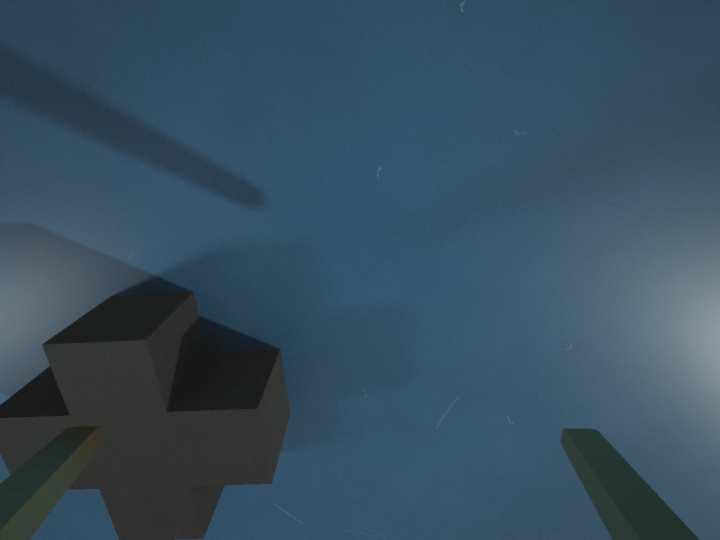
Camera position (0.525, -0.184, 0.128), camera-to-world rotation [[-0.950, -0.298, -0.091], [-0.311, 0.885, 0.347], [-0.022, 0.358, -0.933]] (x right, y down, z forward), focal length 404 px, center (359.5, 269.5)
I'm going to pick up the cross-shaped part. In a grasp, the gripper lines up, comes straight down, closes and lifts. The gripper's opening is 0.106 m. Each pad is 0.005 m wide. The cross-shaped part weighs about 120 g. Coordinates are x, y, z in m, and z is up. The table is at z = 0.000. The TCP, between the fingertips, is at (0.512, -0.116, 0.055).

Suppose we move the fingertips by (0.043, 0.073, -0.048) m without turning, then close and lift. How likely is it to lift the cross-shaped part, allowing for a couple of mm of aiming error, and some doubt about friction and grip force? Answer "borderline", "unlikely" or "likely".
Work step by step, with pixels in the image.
Open fingertips: (50, 453) and (316, 455)
Their height above the table: 0.007 m
Way in: clear.
The fingers overlap it by 0.026 m from their tips.
Width at the pads: 0.029 m
Once gripped, the pads press on it head-on.
Weight: about 120 g
Center of mass: (156, 415), 0.027 m horizontally from the middle of where it's gripped
The pads can hold that.
Answer: likely

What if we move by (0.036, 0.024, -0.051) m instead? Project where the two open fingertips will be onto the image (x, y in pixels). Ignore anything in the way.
(82, 354) and (374, 354)

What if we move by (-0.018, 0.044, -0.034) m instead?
(202, 466) and (504, 468)

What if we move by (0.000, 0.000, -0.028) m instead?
(160, 364) and (519, 363)

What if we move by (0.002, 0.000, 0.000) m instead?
(94, 430) and (554, 432)

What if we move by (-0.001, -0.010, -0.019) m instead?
(152, 356) and (551, 355)

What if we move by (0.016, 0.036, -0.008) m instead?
(50, 492) and (430, 495)
